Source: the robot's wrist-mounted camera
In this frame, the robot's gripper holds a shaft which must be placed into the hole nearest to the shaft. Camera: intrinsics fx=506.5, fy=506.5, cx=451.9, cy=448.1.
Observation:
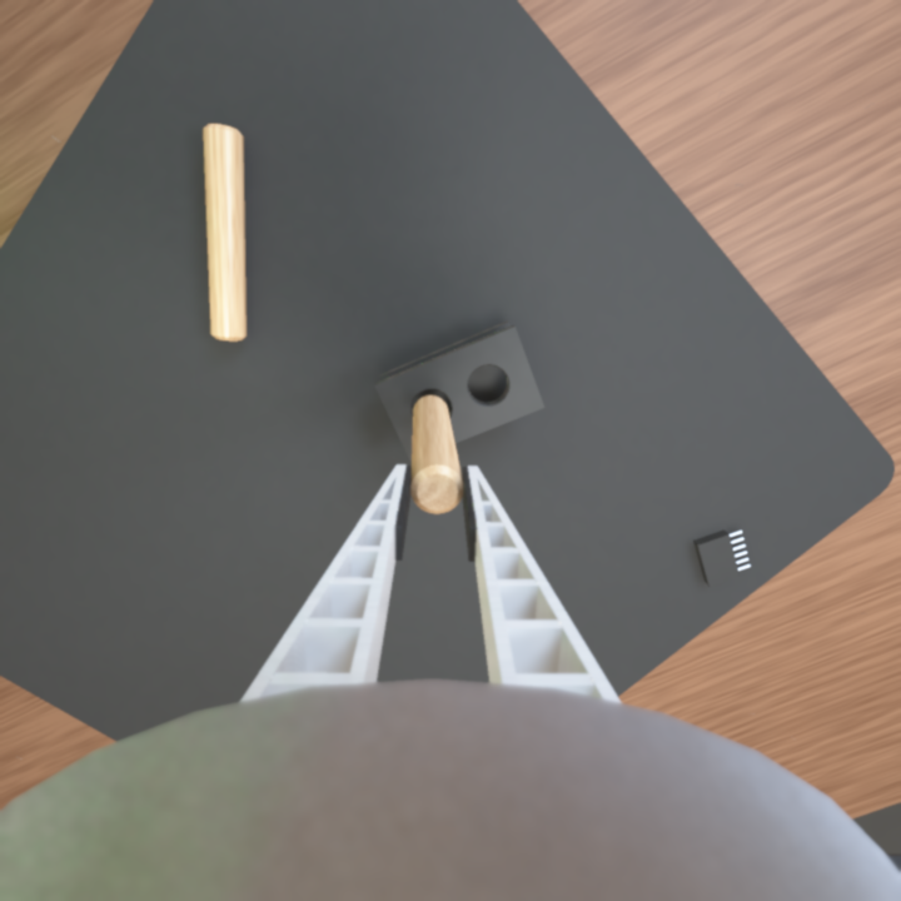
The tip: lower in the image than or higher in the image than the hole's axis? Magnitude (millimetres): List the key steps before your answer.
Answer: Tip at (430, 411), hole at (431, 409)
Gap along the axis ≈ 6.7 mm
Pushed straight in, it lands at (430, 407)
Its miss has a component of 1.4 px toward the top of the picture
Scale that way ≈ 1.98 px/mm
Offset = 1.4 / 1.98 = 0.7 mm
=> 0.7 mm higher

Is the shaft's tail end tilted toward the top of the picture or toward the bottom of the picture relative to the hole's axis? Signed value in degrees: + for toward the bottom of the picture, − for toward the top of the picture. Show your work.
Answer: Tip at (430, 411)
50 mm back along its center line: (433, 445)
If it were straight, that would be at (428, 444)
The difference has a component of 1.1 px toward the bottom of the picture
At about 2.46 px/mm, that's 1.1 / 2.46 = 0.4 mm
Its tail end leans asin(0.4 / 50) = 0° that way
=> 0

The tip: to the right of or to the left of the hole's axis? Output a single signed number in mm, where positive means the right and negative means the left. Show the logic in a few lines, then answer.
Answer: Tip at (430, 411), hole at (431, 409)
Gap along the axis ≈ 6.7 mm
Pushed straight in, it lands at (430, 407)
Its miss has a component of 0.7 px to the left
Scale that way ≈ 2.04 px/mm
Offset = 0.7 / 2.04 = 0.3 mm
=> -0.3

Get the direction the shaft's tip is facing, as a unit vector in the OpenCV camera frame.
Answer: [-0.06, -0.33, 0.94]

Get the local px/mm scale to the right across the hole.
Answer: 2.0

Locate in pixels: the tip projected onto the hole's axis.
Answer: (431, 412)
